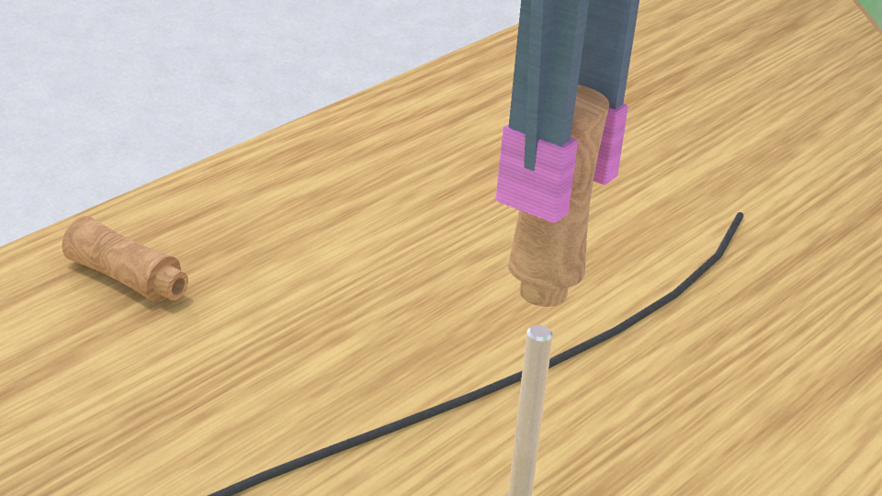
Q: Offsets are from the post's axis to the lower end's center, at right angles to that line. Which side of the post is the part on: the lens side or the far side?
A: the lens side
